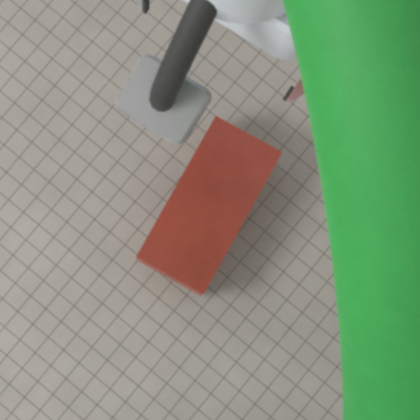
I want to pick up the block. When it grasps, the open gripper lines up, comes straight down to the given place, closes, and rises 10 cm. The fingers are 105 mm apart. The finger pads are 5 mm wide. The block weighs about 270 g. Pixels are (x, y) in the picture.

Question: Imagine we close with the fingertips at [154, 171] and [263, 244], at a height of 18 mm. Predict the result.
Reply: It's held firmly, and lifts cleanly.
